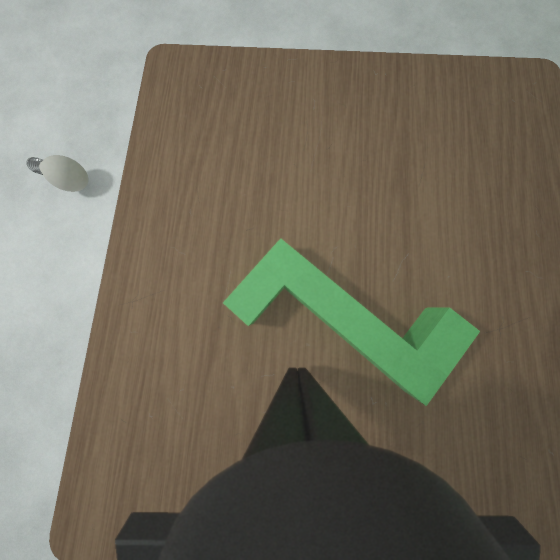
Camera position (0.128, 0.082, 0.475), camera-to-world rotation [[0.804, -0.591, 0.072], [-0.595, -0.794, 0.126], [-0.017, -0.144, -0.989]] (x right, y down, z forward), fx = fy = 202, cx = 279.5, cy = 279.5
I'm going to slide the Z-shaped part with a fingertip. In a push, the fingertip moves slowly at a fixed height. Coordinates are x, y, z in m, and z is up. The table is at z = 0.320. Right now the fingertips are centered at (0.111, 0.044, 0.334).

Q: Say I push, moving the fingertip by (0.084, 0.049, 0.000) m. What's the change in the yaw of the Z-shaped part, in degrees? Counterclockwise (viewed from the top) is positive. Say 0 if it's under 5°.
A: -38
